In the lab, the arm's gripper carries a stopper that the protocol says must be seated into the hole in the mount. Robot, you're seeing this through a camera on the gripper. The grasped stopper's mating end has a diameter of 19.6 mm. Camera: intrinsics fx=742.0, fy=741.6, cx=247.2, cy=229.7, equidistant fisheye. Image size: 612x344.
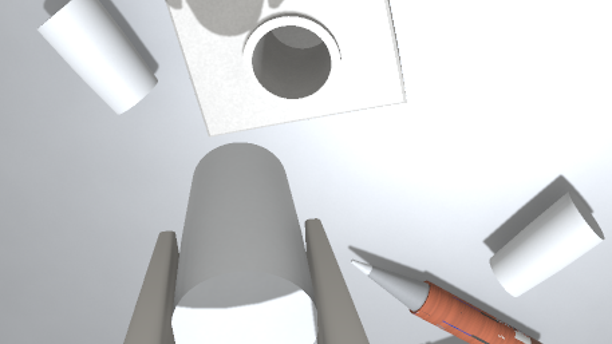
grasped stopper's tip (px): x=239, y=183
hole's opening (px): x=291, y=63
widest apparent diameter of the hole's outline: 80 px
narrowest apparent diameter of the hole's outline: 73 px
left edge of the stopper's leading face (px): x=192, y=176
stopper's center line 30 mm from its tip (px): x=243, y=293
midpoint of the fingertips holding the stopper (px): x=242, y=247
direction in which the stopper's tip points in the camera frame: [-0.03, -0.59, 0.81]
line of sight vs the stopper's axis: 33°
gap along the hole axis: 58.9 mm
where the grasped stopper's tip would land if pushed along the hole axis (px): x=272, y=63
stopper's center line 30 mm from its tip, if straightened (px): x=211, y=287

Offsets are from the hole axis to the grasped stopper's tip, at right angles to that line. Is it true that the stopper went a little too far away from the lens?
Yes

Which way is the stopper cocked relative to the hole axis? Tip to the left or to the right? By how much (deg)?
left, 9°

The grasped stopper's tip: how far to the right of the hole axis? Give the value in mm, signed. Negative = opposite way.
-4.6

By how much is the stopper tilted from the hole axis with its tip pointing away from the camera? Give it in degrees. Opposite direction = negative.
0
